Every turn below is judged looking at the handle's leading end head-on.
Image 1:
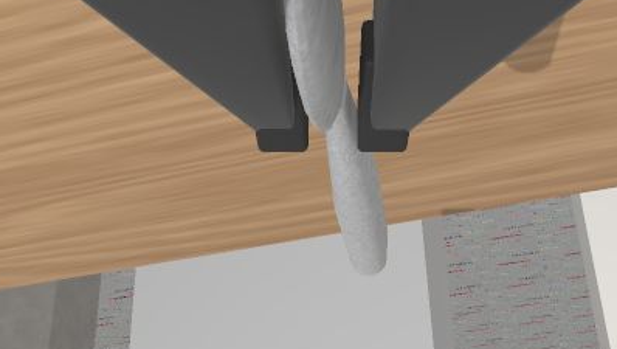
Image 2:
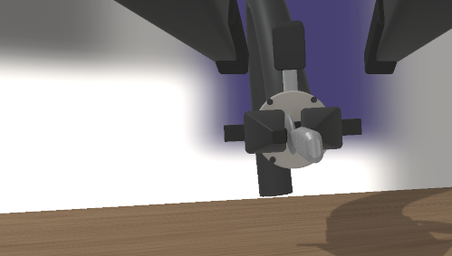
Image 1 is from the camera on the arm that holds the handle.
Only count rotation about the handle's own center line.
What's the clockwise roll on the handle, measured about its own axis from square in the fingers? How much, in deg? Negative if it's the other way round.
-4
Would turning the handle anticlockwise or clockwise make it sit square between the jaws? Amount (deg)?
4 degrees clockwise
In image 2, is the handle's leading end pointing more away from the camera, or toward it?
Toward
